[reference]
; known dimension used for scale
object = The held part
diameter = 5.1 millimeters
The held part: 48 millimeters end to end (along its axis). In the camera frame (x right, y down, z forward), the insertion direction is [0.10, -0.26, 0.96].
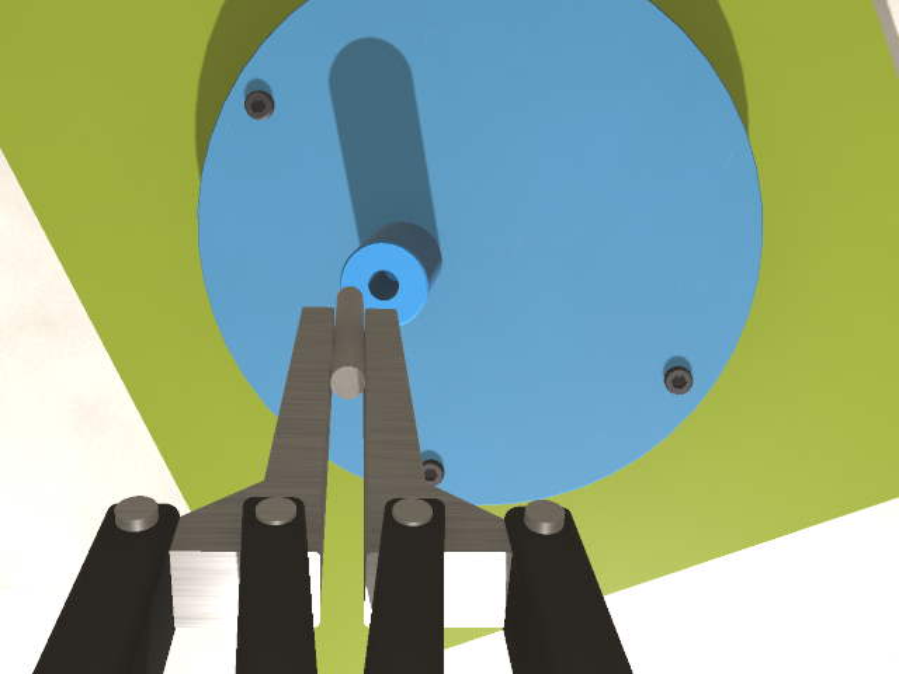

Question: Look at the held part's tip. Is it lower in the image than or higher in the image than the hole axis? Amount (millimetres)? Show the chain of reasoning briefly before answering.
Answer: Tip at [350, 299], hole at [383, 285]
Gap along the axis ≈ 15.2 mm
Pushed straight in, it lands at [364, 282]
Its miss has a component of 2.2 px toward the top of the picture
Scale that way ≈ 4.77 px/mm
Offset = 2.2 / 4.77 = 0.5 mm
Answer: Higher, 0.5 mm

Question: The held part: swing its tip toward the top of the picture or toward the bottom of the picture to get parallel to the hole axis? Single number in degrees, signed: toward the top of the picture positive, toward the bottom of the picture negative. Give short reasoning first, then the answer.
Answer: Tip at [350, 299]
30 mm back along its center line: [348, 345]
If it were straight, that would be at [313, 339]
The difference has a component of 5.8 px toward the bottom of the picture
At about 5.93 px/mm, that's 5.8 / 5.93 = 1.0 mm
Its back end leans asin(1.0 / 30) = 2° that way, so its tip points toward the top of the picture
Answer: -2

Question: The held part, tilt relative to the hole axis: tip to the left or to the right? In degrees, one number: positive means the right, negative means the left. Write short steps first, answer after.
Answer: Tip at [350, 299]
30 mm back along its center line: [348, 345]
If it were straight, that would be at [313, 339]
The difference has a component of 34.4 px to the right
At about 6.04 px/mm, that's 34.4 / 6.04 = 5.7 mm
Its back end leans asin(5.7 / 30) = 11° that way, so its tip points to the left
Answer: -11
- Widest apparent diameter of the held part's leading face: 27 px
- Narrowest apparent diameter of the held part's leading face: 25 px
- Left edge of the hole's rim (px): [368, 285]
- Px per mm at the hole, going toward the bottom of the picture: 4.8
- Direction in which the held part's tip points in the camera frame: [-0.09, -0.29, 0.95]
